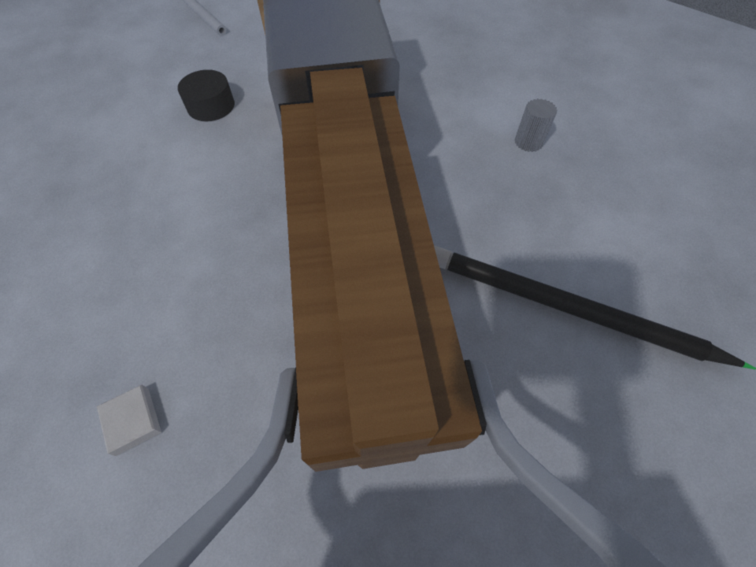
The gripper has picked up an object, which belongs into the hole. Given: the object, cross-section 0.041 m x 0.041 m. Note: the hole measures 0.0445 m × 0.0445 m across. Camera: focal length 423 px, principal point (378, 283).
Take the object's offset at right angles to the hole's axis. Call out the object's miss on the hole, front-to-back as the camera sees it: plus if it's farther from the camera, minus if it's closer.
-7 mm
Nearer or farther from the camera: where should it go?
farther
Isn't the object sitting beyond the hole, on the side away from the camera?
No
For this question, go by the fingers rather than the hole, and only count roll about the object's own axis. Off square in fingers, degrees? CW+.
+2°
